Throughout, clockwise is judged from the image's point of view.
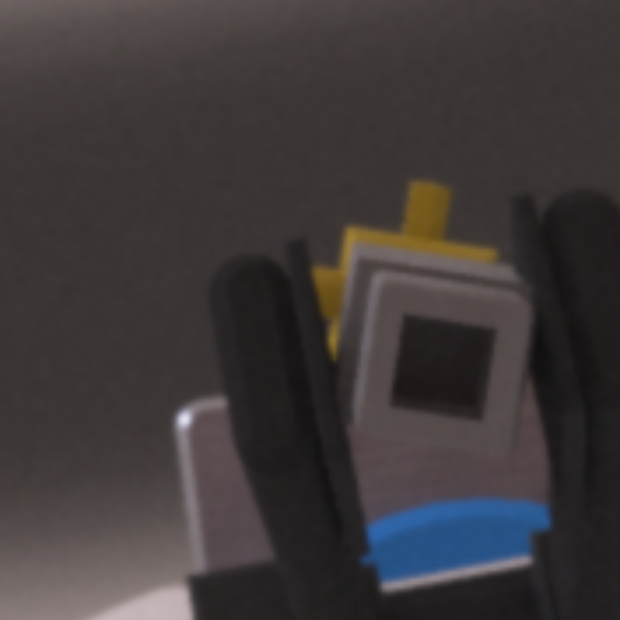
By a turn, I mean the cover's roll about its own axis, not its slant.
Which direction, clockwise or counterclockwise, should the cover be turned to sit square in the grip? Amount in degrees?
counterclockwise, 20°

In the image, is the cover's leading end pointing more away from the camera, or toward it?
toward
